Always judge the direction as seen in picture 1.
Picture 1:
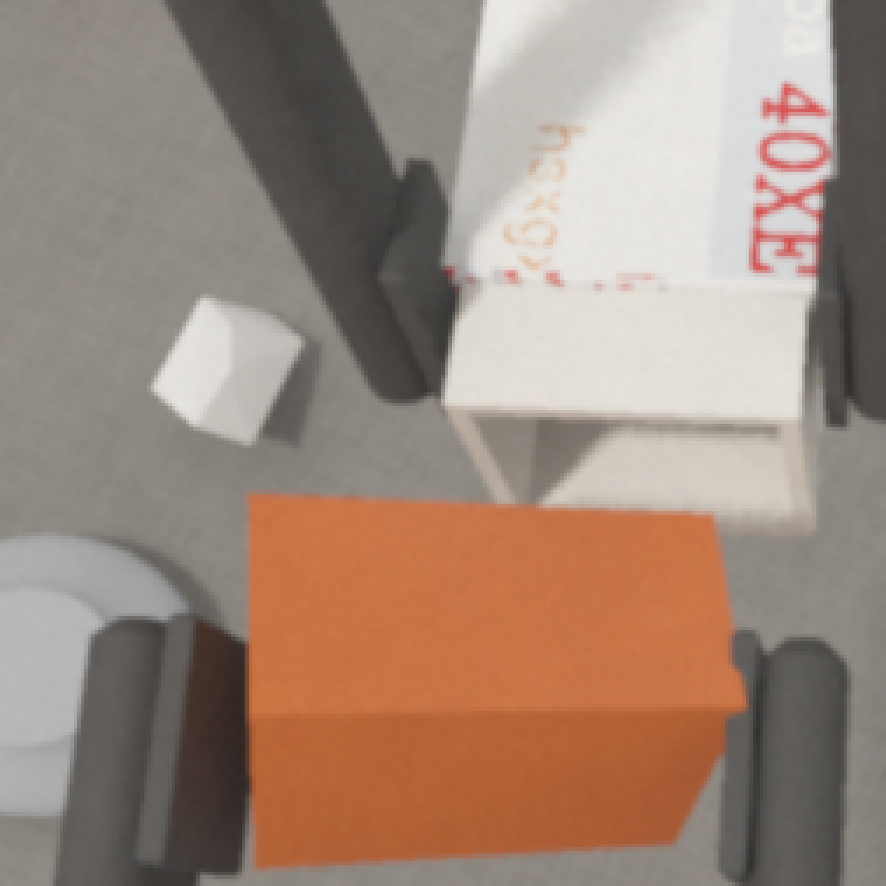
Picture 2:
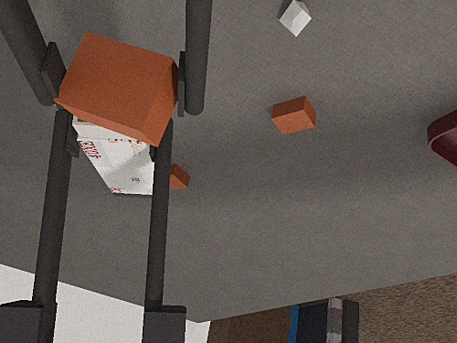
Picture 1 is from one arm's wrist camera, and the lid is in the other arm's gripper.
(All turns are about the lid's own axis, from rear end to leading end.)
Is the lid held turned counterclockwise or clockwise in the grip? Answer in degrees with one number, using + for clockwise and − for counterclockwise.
20
